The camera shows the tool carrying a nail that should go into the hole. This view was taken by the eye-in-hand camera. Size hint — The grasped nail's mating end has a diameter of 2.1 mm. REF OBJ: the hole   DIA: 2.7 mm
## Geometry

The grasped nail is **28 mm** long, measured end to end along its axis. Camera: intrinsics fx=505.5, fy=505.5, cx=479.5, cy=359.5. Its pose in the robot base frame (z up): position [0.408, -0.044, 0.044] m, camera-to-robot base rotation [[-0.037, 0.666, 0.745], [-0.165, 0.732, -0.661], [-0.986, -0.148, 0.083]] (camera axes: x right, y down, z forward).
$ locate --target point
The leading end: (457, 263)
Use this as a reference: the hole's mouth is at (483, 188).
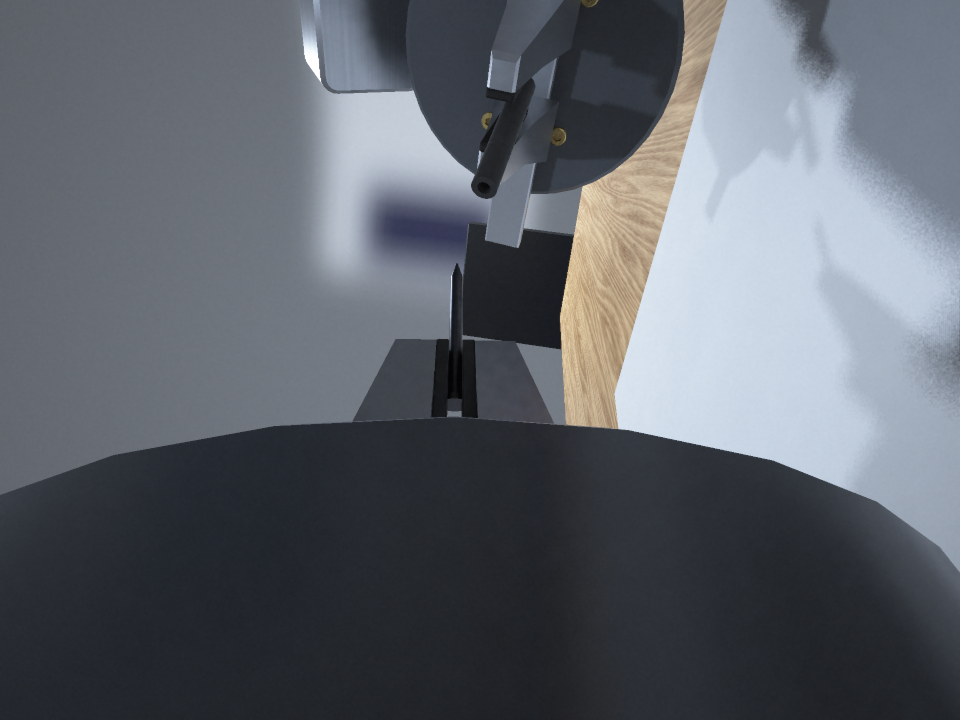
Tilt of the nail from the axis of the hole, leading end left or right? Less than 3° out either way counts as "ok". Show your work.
Leading end at (457, 263)
20 mm back along its center line: (455, 361)
If it were straight, that would be at (420, 356)
The difference has a component of 33.7 px right
At about 6.34 px/mm, that's 33.7 / 6.34 = 5.3 mm
Its back end leans asin(5.3 / 20) = 15° that way, so its leading end points left
Answer: left
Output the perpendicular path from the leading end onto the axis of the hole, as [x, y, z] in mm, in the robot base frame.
[-3.0, 0.6, -0.4]
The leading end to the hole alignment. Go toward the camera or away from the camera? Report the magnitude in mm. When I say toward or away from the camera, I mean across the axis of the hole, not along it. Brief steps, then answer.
Leading end at (457, 263), hole at (483, 188)
Gap along the axis ≈ 16.7 mm
Pushed straight in, it lands at (481, 200)
Its miss has a component of 12.1 px away from the camera
Scale that way ≈ 3.98 px/mm
Offset = 12.1 / 3.98 = 3.0 mm
Answer: toward, 3.0 mm
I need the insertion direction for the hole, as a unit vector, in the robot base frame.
[-0.20, -0.98, -0.10]
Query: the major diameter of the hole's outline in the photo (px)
14 px
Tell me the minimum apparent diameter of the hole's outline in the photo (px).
11 px
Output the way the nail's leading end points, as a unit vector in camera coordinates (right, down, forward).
[-0.01, -0.87, 0.50]
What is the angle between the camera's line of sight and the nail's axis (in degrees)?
49°
